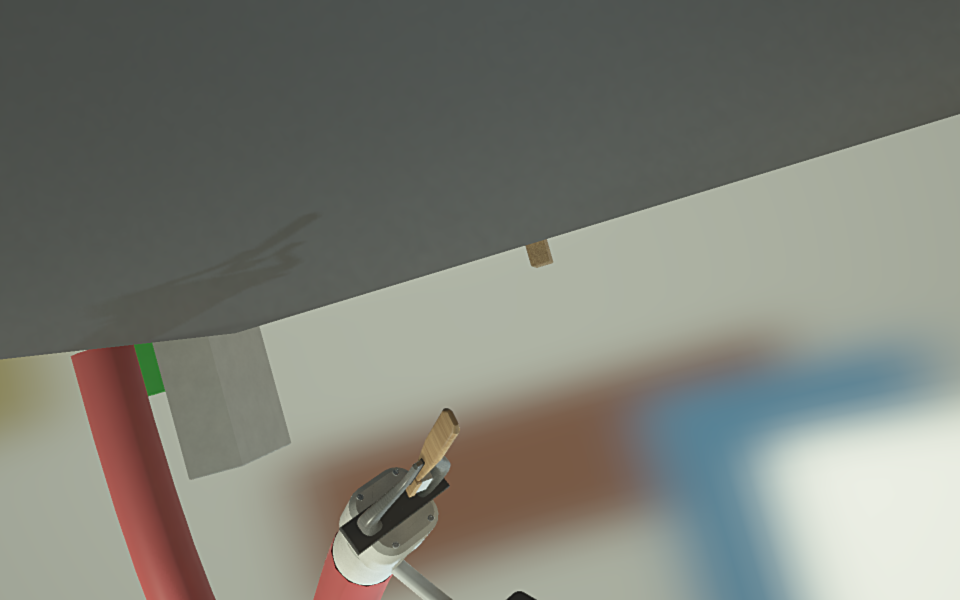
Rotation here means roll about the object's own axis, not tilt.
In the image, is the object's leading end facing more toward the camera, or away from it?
toward
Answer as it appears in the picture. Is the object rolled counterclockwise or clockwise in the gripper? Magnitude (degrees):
15° clockwise
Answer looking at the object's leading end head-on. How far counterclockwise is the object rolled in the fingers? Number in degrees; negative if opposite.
-15
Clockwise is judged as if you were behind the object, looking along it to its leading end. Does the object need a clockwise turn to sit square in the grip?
yes
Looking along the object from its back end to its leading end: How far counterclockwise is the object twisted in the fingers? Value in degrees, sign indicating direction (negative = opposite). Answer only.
15
